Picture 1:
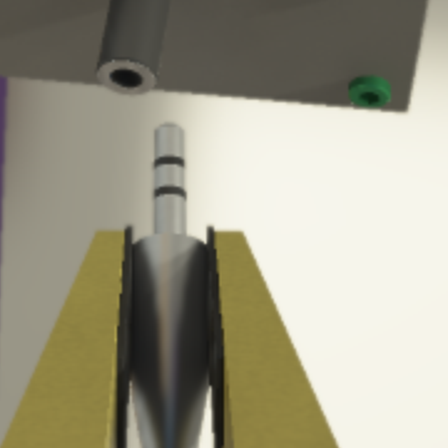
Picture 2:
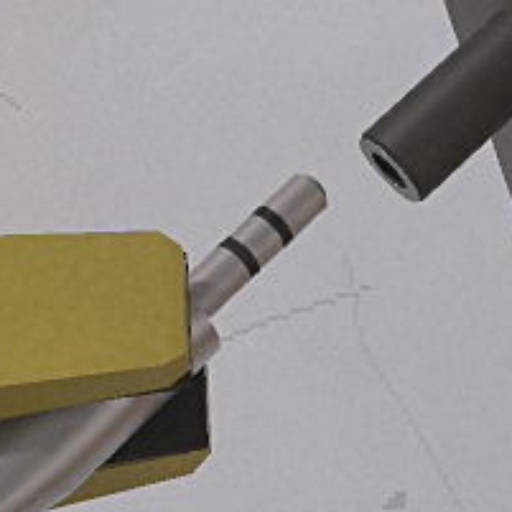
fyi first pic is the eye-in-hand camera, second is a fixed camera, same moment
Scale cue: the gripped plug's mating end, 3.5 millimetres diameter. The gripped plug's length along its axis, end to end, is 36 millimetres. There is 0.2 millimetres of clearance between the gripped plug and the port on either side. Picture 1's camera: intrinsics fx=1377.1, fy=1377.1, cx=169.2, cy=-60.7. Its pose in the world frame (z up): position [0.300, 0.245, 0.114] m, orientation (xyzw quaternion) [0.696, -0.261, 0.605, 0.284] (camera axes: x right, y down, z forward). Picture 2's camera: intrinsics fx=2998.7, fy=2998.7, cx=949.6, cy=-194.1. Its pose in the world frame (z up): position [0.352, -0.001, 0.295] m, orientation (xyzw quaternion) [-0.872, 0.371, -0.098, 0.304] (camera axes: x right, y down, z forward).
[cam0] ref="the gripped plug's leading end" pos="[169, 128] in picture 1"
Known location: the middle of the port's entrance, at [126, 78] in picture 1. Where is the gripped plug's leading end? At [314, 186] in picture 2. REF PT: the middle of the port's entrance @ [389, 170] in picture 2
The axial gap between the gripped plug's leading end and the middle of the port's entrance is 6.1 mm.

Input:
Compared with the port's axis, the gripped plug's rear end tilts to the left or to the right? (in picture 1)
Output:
right

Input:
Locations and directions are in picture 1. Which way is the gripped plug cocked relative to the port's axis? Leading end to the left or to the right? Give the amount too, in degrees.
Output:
left, 8 degrees

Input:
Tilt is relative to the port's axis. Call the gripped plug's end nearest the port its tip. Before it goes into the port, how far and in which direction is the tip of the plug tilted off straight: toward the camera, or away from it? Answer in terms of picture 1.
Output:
4° toward the camera

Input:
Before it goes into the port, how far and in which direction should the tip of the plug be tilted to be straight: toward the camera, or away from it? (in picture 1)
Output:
4° away from the camera

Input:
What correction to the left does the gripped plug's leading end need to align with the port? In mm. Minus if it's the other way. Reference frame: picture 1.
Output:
6

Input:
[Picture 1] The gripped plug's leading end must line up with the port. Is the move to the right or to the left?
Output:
left

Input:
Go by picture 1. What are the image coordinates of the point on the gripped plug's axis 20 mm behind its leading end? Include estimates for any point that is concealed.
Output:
[169, 303]

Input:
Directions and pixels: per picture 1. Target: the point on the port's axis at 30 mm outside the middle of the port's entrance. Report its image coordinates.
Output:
[81, 324]

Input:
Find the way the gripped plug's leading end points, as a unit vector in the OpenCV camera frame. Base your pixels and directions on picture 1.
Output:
[0.00, -0.82, 0.57]

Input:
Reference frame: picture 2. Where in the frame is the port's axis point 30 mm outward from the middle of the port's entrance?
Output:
[92, 445]

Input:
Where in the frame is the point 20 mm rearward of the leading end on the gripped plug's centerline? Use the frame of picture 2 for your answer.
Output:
[121, 369]

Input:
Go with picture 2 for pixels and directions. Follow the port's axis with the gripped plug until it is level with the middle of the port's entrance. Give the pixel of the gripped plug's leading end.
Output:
[374, 132]

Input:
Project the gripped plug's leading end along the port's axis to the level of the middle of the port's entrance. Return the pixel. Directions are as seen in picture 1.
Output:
[176, 82]
